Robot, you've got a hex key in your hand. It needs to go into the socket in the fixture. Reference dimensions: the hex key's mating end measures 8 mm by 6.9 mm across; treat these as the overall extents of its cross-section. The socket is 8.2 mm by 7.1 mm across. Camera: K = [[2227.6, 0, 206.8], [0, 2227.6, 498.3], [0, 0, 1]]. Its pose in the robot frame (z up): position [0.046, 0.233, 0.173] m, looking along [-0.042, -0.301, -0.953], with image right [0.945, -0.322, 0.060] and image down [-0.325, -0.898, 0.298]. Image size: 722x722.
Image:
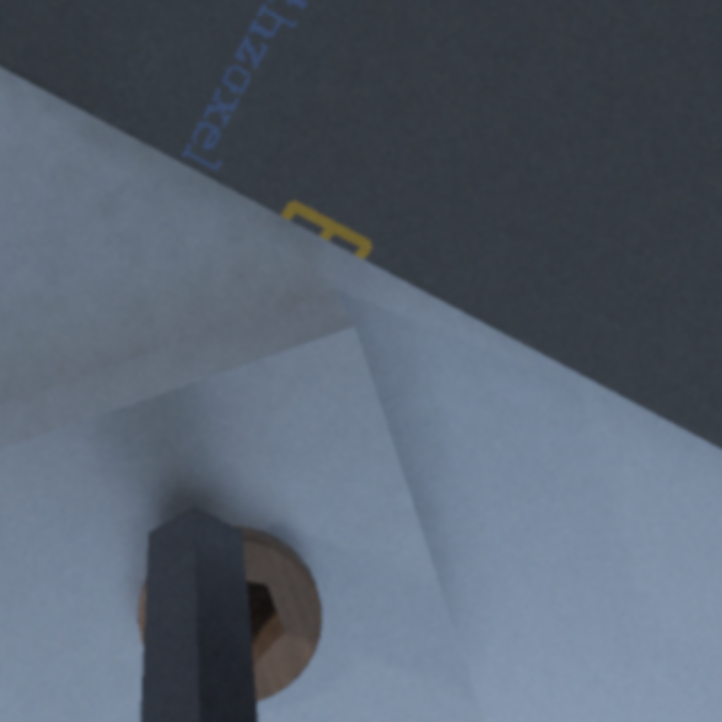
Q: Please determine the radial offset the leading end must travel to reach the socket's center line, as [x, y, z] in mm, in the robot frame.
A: [0.7, -6.7, 0.0]

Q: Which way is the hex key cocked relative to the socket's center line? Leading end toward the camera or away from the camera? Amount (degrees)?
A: away, 1 deg

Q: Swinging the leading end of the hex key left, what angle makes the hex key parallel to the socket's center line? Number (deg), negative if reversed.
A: 3

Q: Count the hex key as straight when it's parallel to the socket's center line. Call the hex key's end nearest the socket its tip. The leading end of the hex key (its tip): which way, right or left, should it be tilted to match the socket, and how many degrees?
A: Left, 3°

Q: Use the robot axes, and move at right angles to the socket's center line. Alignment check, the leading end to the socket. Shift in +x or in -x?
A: +x

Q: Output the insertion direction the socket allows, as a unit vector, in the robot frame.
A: [0.00, 0.00, -1.00]

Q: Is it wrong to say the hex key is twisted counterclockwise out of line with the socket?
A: Yes

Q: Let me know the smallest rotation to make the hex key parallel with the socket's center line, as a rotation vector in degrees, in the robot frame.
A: [1, 2, 0]

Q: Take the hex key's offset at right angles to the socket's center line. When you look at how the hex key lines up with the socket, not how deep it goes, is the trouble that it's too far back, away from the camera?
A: No

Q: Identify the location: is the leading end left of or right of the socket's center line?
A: left
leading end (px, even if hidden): (195, 555)
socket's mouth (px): (231, 623)
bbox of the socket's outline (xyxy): [180, 576, 282, 669]
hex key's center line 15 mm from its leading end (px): (197, 624)
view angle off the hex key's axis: 18 deg
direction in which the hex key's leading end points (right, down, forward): [-0.01, -0.29, 0.96]
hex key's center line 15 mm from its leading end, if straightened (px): (207, 626)
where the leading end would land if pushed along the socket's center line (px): (194, 547)
